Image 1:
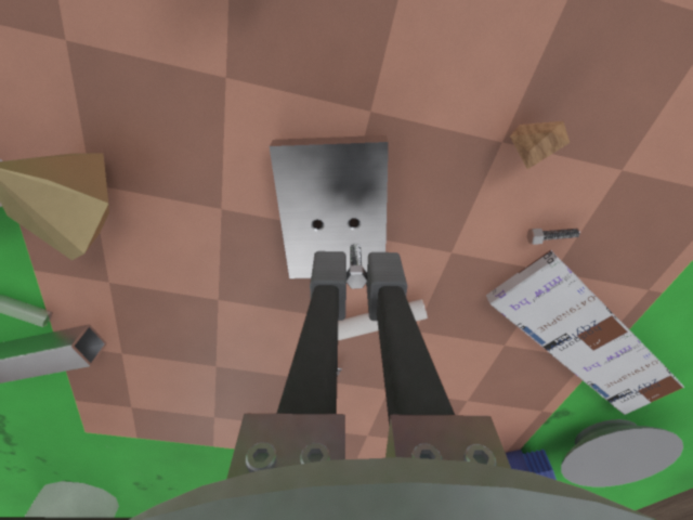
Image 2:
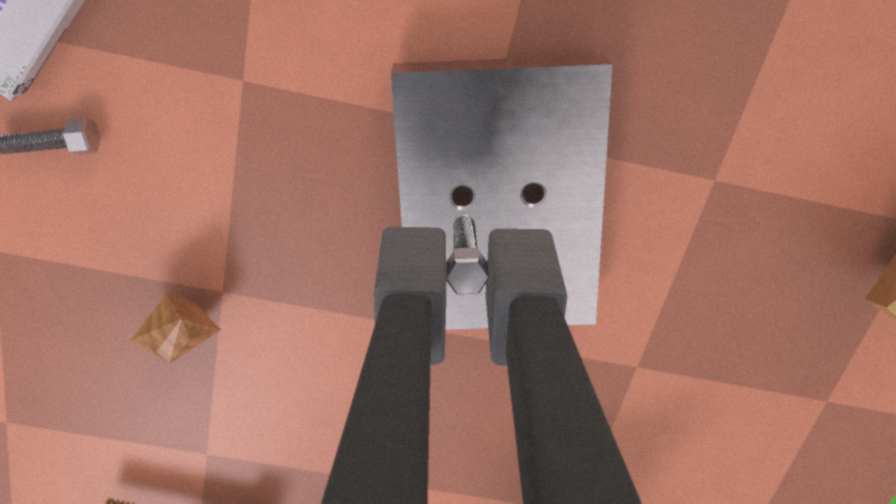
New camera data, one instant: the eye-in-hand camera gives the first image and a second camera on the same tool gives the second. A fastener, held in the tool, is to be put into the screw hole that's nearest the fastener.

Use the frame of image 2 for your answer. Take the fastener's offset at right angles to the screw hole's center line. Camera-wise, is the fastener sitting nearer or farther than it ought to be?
nearer
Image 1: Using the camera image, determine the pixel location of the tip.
[355, 247]
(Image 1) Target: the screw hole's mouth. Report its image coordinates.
[354, 223]
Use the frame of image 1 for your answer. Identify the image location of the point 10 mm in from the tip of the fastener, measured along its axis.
[355, 264]
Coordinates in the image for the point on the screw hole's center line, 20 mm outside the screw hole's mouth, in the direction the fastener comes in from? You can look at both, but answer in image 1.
[355, 253]
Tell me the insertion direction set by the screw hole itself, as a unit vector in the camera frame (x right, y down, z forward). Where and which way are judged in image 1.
[0.00, -0.57, 0.82]
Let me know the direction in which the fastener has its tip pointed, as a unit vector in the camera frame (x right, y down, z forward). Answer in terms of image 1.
[0.00, -0.57, 0.82]
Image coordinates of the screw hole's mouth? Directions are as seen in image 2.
[462, 197]
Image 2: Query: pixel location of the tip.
[463, 224]
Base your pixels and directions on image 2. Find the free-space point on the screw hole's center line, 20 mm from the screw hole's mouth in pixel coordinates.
[465, 244]
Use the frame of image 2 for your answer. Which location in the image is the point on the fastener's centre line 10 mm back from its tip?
[465, 251]
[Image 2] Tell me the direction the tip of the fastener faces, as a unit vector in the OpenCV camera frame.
[-0.01, -0.46, 0.89]
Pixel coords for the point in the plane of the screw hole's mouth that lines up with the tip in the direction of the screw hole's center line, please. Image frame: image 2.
[461, 191]
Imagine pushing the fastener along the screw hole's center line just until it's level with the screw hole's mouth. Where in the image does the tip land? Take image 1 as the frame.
[354, 226]
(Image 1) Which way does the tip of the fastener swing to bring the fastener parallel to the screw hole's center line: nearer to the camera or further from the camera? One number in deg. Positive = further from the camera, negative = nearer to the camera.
0.0
